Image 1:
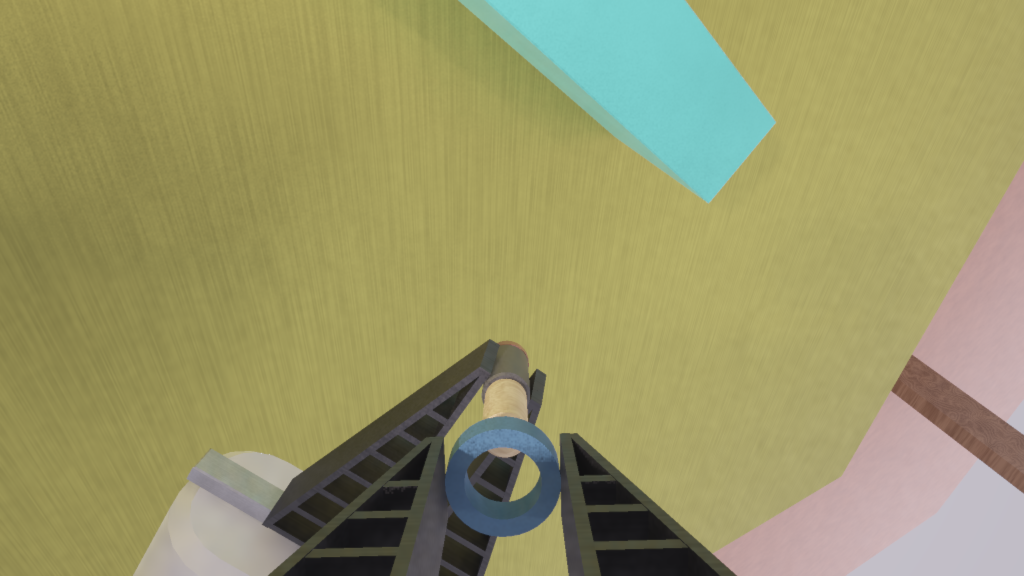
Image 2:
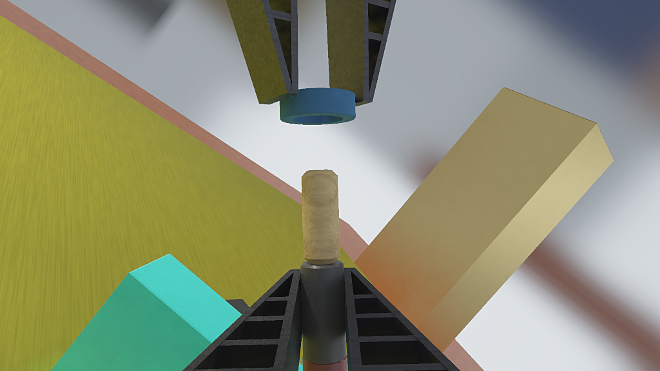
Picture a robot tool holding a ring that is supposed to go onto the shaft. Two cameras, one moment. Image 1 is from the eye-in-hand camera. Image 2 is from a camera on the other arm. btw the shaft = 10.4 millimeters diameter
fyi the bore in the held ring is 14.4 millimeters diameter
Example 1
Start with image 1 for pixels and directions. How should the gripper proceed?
It's lined up and straight, so push it straight on.
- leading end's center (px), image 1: (503, 467)
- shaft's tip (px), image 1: (504, 438)
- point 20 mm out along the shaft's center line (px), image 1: (503, 481)
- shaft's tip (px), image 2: (319, 170)
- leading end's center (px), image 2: (317, 119)
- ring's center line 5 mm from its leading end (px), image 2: (317, 102)
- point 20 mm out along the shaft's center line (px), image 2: (317, 99)
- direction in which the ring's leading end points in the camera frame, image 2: [0.03, 1.00, -0.01]
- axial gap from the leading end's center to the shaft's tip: 0.0144 m
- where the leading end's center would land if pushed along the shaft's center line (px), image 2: (319, 170)
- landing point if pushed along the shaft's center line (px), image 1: (504, 438)
